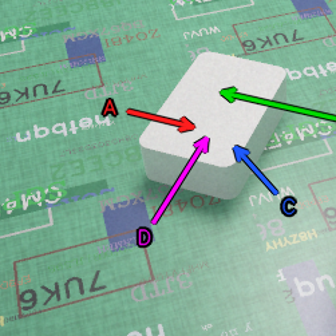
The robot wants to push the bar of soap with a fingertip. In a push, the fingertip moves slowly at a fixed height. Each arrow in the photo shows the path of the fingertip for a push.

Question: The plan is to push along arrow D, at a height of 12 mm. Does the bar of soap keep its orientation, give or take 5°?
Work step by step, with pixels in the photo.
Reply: The push goes from [153, 222] to [206, 139].
In the photo, it goes mostly up.
The center of mass is at [217, 121].
The push's line passes through the center of mass.
Pushing up, through the center of mass, slides it with almost no turn.
Answer: Yes
